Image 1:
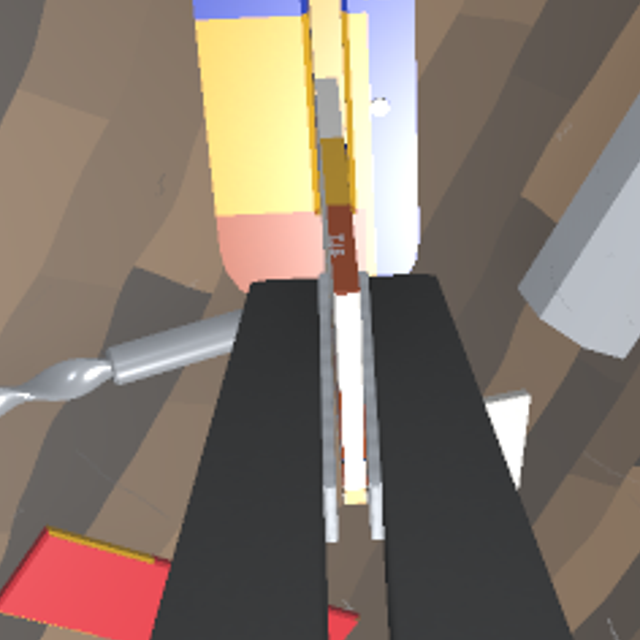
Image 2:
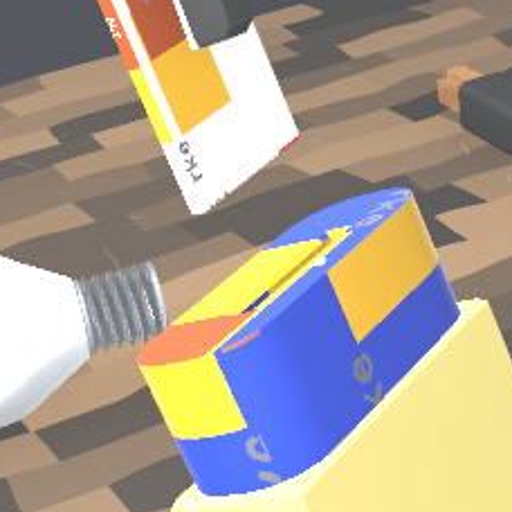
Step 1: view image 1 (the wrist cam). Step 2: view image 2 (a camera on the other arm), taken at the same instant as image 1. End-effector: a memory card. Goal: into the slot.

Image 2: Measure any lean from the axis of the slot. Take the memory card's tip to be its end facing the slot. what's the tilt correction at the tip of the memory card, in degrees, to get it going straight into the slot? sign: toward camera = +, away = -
+2.2°
